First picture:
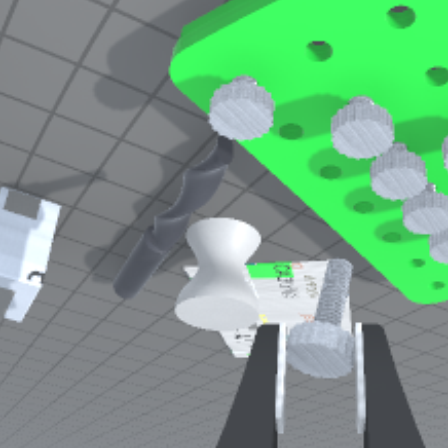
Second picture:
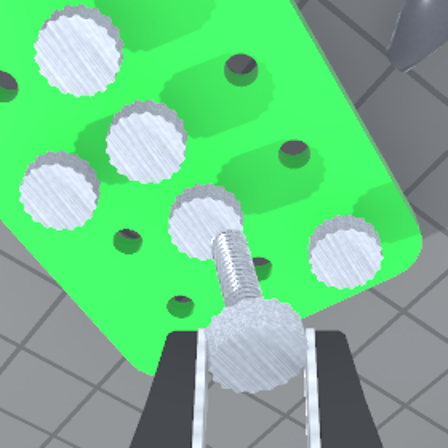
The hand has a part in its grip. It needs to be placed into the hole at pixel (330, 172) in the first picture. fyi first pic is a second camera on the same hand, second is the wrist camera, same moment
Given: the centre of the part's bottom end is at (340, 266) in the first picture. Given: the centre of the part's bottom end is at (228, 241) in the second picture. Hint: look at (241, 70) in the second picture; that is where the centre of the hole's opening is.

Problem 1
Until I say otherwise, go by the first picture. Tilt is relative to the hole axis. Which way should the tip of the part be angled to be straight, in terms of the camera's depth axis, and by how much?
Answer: Toward the camera, 9.1°
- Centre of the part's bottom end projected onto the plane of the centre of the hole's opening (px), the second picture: (232, 136)
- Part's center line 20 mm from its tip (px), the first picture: (319, 357)
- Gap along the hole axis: 30.5 mm
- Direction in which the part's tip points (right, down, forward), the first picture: [0.20, -0.81, 0.55]
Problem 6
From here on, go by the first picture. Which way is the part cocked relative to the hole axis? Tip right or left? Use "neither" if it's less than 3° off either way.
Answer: Right
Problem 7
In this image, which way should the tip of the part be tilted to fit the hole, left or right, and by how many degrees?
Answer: Left, 11.2 degrees
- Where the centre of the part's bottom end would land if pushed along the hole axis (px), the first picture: (338, 141)
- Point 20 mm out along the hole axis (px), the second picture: (239, 129)
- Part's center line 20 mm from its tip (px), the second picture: (258, 354)
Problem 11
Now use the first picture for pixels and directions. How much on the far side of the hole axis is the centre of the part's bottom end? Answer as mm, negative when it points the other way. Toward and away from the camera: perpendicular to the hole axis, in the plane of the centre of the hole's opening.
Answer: -11.0
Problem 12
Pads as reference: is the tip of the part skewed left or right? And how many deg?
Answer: Right, 11.5°
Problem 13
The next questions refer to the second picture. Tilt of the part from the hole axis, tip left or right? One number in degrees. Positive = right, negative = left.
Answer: -11.9
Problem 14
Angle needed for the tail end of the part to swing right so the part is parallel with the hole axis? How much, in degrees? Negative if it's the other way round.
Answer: -11.9
